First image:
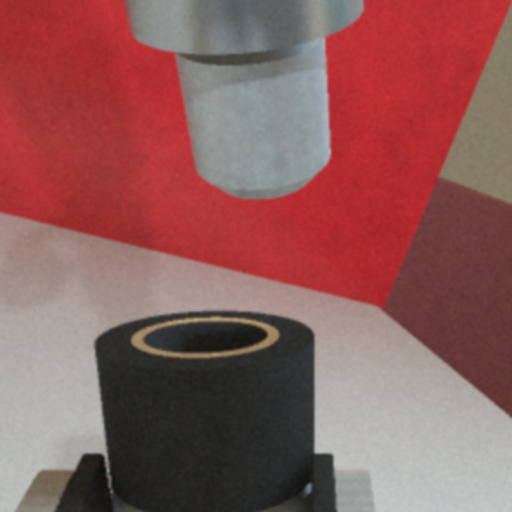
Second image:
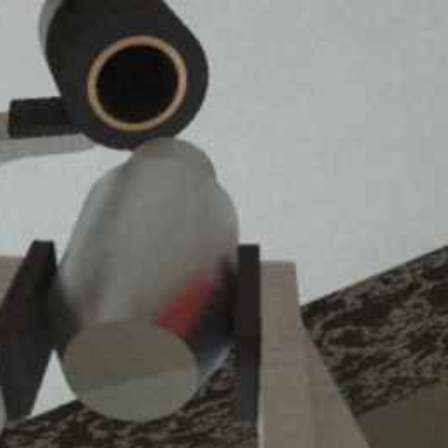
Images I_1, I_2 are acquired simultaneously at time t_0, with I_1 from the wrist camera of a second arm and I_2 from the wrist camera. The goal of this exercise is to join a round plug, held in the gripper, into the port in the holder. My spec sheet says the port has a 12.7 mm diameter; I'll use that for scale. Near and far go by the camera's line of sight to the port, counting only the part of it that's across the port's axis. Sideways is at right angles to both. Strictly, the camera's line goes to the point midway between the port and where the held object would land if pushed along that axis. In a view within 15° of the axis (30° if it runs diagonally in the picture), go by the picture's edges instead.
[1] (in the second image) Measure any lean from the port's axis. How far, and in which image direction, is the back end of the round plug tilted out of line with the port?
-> 18.4° to the left
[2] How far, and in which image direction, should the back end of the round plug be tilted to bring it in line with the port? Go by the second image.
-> 18.4° to the right
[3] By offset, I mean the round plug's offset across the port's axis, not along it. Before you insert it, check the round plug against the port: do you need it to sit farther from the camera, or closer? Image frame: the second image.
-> Closer
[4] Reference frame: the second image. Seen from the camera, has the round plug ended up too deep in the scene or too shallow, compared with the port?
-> Too deep
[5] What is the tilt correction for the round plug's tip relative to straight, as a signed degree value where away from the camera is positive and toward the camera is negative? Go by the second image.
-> -13.1°
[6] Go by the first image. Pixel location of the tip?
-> (264, 176)
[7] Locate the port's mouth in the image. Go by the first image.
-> (206, 336)
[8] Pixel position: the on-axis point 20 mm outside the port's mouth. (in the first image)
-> (193, 124)
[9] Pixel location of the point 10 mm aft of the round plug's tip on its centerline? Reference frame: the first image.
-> (252, 65)
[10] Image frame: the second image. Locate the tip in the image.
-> (171, 173)
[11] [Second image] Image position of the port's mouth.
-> (138, 84)
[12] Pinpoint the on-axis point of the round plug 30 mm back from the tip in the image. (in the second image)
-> (142, 313)
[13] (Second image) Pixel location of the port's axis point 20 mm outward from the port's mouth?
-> (178, 148)
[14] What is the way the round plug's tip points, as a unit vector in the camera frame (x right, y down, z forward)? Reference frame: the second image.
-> [0.02, -0.51, 0.86]
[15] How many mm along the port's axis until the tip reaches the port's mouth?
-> 15.4 mm
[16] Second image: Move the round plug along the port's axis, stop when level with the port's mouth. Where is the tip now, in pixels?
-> (142, 123)
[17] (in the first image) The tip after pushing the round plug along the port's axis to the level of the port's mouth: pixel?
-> (268, 335)
